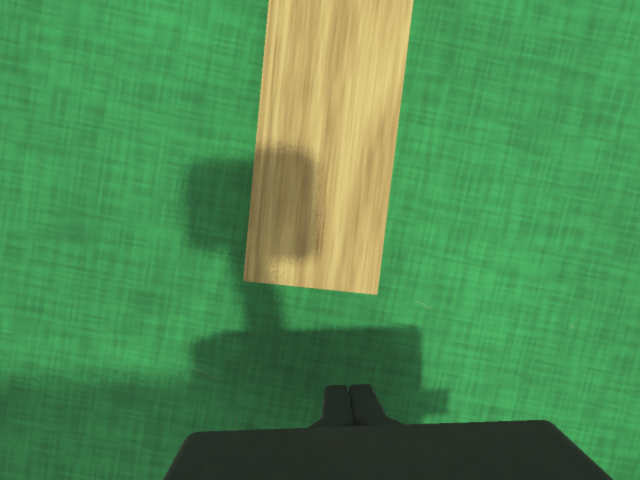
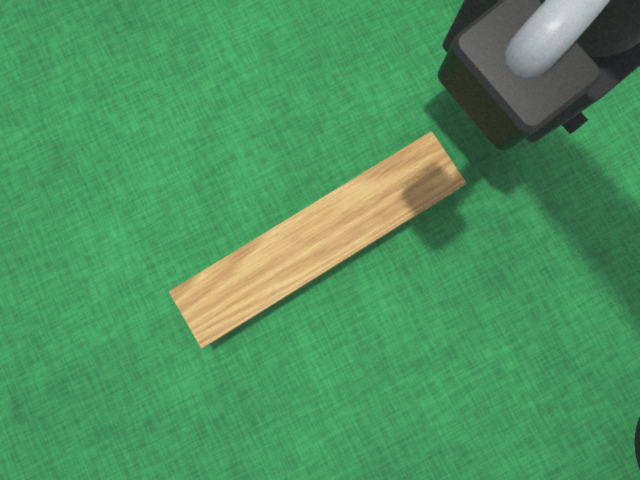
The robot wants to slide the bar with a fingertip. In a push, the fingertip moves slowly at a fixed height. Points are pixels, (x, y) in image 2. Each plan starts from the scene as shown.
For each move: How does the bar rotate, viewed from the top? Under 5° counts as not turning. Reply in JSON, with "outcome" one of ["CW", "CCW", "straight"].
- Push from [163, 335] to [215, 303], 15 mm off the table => {"outcome": "straight"}
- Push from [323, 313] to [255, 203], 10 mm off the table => {"outcome": "CW"}
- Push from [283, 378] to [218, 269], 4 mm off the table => {"outcome": "CW"}
